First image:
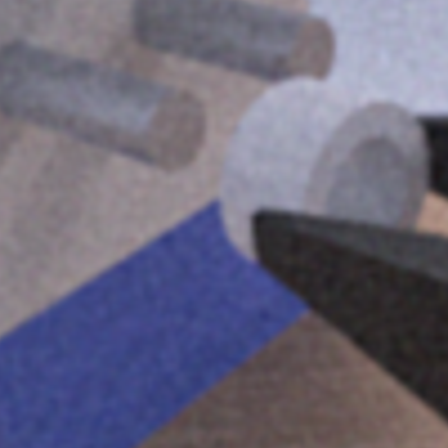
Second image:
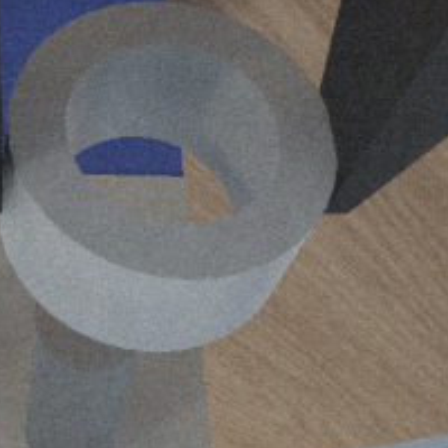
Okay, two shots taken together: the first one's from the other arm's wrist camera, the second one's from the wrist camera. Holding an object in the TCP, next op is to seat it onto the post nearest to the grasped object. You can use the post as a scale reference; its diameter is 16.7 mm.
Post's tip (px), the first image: (178, 131)
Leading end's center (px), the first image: (288, 173)
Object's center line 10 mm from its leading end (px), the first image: (328, 186)
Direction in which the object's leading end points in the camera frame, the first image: [-0.77, -0.33, 0.54]
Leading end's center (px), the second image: (142, 215)
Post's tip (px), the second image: (90, 317)
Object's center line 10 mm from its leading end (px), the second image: (156, 173)
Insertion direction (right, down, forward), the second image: [0.00, 0.57, 0.82]
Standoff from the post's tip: 32.6 mm
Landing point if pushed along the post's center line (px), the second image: (116, 328)
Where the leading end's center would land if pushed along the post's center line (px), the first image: (163, 131)

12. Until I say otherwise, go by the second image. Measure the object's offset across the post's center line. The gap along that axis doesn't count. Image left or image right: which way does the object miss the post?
Image right

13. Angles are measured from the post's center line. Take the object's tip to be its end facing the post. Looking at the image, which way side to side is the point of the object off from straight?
Left

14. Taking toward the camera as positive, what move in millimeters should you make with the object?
-0.8 mm

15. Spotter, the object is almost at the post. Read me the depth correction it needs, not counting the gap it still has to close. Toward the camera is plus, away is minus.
-0.8 mm

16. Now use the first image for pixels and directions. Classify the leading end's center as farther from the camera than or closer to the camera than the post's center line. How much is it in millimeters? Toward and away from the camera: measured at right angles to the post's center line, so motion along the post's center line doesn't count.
3.9 mm closer

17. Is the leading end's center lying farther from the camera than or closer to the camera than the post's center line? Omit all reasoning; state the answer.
Closer
